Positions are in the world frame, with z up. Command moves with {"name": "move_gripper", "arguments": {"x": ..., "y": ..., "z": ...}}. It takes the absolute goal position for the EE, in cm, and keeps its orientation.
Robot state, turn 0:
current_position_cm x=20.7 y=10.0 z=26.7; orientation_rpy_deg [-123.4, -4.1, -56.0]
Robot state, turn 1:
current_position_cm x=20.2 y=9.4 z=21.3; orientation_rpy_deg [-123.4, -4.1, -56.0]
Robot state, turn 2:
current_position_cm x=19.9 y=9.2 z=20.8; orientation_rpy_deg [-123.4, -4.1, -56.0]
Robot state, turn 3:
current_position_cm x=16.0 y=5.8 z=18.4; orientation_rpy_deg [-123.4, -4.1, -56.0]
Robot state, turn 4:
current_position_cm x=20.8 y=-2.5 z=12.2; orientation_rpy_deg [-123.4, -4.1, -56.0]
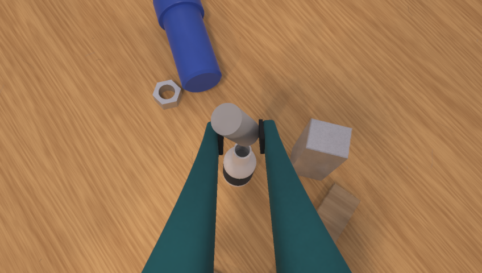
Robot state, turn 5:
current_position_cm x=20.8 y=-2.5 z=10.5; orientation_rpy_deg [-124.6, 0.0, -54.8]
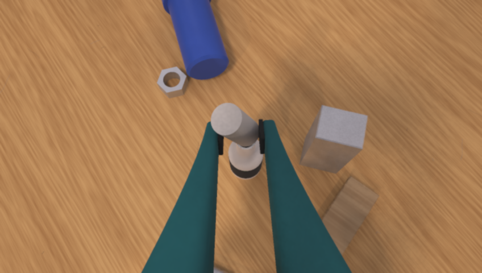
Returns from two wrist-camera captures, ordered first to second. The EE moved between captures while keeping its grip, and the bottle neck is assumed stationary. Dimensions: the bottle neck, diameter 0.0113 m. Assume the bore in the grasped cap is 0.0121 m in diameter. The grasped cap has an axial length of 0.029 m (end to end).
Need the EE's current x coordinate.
20.8 cm
